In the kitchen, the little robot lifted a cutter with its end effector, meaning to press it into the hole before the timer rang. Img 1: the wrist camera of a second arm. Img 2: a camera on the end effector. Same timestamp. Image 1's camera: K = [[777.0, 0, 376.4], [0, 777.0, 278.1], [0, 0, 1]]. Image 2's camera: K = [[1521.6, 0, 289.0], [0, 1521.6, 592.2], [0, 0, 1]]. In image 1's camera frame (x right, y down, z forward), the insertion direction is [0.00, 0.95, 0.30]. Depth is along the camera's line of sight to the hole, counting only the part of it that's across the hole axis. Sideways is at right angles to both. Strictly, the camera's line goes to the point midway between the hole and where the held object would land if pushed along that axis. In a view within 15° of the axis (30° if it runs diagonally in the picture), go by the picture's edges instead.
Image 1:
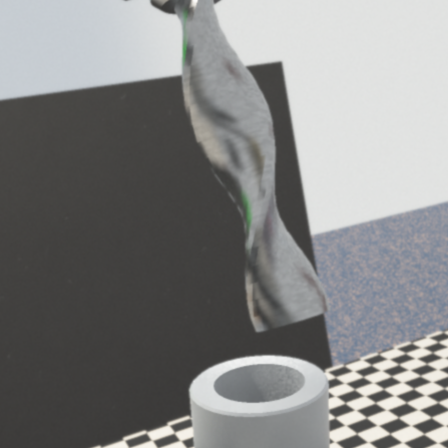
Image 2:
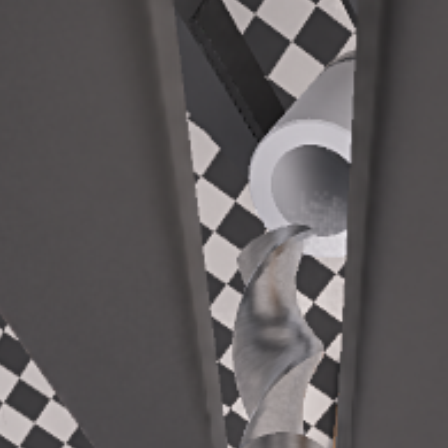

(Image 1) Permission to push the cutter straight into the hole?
Not yet. Tilt the cutter's back end 15° right and 15° closer to the camera, pivoting on its leading end. Shift the cutter 5.8 mm left and 2.3 mm closer to the camera. Then push it straight in.
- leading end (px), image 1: x=293, y=320
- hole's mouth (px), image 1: x=259, y=382
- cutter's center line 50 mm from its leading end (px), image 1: x=197, y=16
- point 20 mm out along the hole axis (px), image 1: x=253, y=263
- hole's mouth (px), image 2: x=316, y=191
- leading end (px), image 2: x=274, y=247
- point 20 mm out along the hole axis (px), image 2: x=271, y=250
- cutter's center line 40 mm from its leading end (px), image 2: x=280, y=407
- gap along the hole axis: 9.4 mm
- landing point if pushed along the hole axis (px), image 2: x=295, y=220
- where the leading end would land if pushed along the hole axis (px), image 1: x=295, y=374

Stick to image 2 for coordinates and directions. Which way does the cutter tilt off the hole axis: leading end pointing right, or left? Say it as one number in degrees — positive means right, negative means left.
-19
